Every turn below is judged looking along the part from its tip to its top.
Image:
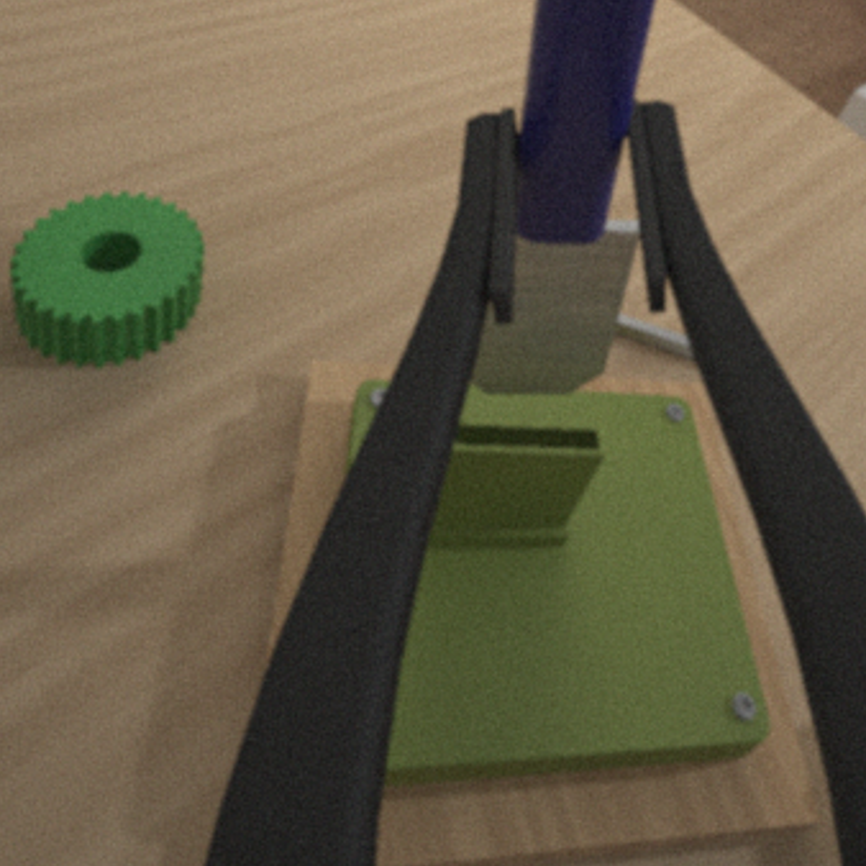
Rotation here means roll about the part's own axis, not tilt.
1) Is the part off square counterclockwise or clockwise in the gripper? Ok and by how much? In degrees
Clockwise, 2°
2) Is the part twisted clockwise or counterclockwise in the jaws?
Clockwise
